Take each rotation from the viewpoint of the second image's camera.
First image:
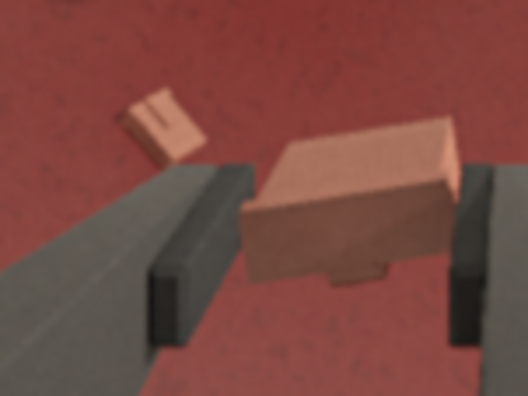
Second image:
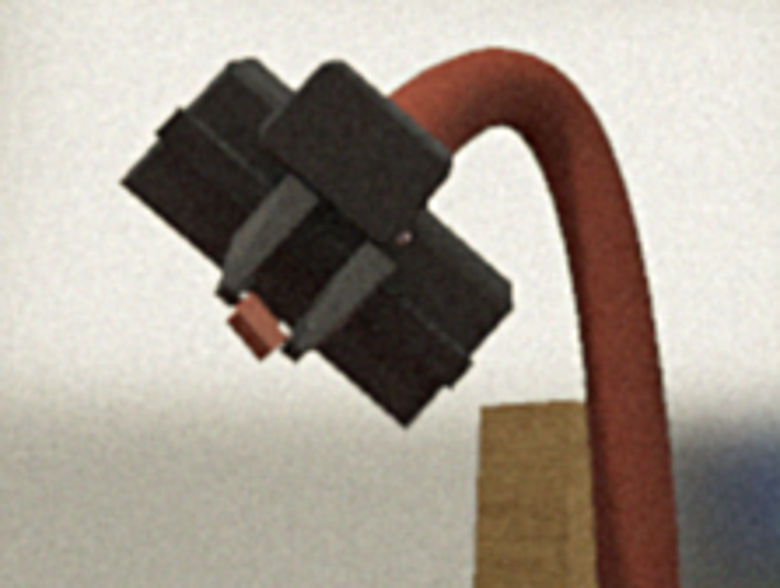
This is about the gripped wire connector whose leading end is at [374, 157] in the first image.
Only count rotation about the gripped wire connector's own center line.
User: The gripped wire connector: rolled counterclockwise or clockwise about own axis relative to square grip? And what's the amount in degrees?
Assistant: 9 deg clockwise
